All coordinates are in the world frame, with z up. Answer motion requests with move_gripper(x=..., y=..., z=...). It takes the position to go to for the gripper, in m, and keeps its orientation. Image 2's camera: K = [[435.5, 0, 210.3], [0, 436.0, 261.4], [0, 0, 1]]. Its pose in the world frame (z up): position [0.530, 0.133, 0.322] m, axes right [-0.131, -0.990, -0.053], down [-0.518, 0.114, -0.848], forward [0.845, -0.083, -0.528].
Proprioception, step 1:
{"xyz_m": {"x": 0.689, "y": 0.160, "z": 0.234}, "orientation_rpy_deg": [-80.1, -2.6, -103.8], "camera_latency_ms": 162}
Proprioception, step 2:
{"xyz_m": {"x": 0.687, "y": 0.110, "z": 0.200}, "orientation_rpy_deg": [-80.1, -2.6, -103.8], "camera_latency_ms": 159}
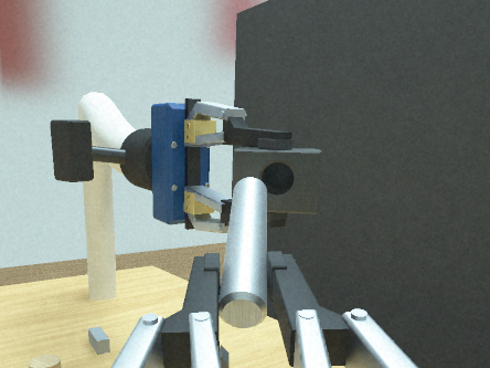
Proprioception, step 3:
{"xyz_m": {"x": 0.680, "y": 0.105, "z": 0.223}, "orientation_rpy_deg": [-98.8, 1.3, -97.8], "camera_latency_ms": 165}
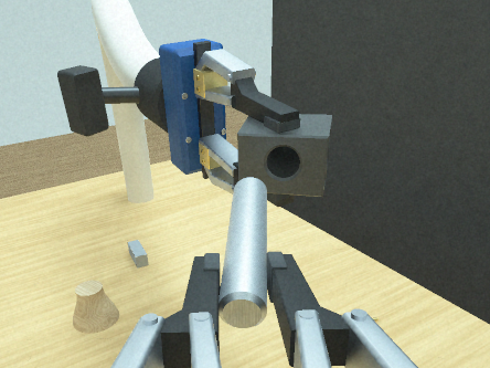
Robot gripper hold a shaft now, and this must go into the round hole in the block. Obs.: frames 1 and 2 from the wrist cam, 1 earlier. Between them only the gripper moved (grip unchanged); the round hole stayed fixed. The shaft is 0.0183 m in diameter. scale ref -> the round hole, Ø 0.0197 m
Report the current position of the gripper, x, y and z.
{"x": 0.680, "y": 0.105, "z": 0.223}

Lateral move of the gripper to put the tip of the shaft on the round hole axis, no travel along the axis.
move_gripper(x=0.675, y=0.093, z=0.227)

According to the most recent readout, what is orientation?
[-98.8, 1.3, -97.8]
